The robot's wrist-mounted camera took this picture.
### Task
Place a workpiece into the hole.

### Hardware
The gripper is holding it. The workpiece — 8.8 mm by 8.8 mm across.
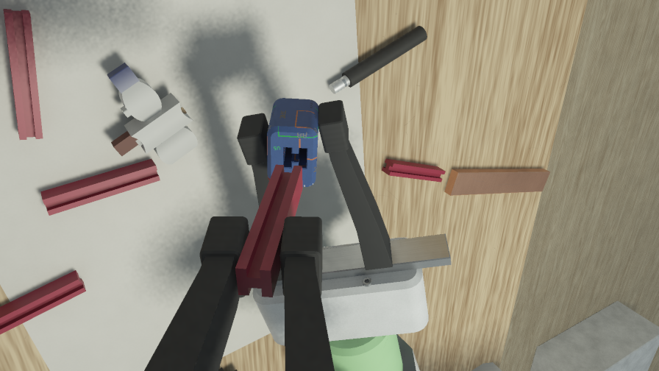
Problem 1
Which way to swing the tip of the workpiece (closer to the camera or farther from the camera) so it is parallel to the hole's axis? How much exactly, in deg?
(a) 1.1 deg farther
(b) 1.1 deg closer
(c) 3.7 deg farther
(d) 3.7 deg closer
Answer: d

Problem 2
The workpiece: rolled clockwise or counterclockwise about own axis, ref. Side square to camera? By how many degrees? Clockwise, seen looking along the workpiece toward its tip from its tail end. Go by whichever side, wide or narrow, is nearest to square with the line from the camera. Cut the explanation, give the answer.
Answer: Counterclockwise, 17.9 deg

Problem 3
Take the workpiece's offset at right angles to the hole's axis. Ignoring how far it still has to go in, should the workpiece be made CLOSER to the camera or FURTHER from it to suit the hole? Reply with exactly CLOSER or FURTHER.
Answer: FURTHER

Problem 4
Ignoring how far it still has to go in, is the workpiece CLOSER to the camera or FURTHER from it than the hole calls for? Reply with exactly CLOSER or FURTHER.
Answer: CLOSER

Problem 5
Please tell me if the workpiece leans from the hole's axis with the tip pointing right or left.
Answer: Right

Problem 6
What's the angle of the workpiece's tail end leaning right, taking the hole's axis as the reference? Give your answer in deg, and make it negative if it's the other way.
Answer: -5.8

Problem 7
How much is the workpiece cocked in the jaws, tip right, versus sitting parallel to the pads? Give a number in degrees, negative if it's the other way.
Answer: 5.2
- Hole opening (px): (294, 158)
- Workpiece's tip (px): (289, 176)
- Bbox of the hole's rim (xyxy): [283, 147, 306, 168]
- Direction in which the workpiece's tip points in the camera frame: [0.10, -0.52, 0.85]
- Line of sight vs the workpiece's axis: 32.2 deg
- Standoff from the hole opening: 30.1 mm
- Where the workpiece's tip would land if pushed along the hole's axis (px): (295, 131)
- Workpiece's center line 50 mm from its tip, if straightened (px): (274, 289)
